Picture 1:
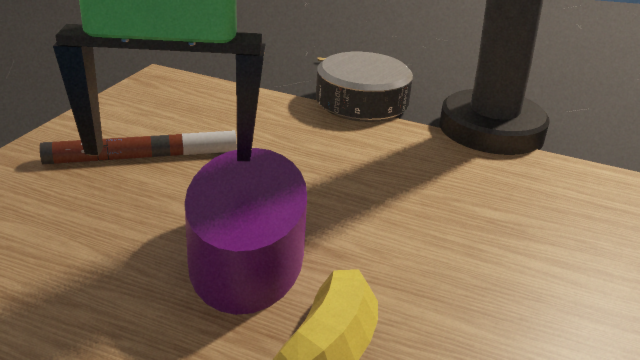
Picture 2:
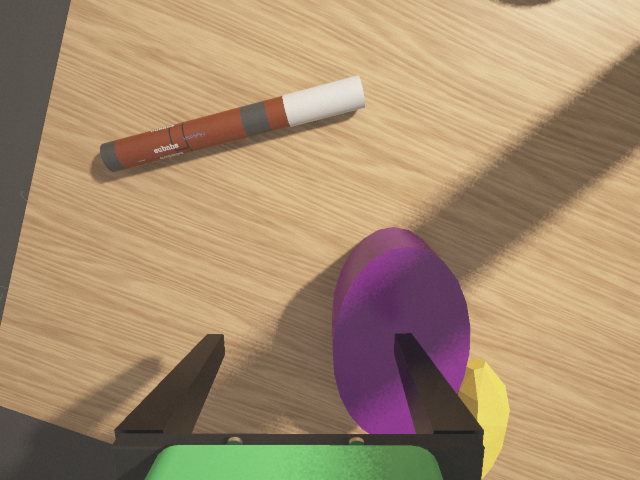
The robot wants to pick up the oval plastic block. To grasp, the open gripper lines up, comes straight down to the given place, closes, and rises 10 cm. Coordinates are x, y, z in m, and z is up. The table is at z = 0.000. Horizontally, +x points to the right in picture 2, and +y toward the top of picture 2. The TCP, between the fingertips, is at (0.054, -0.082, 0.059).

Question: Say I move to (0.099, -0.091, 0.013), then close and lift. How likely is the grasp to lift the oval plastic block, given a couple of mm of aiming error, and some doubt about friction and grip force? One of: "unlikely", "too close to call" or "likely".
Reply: likely

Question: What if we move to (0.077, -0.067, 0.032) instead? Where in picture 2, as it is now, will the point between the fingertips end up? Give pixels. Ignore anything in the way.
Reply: (356, 291)

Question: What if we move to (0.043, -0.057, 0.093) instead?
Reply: (274, 329)

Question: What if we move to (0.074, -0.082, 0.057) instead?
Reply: (351, 341)
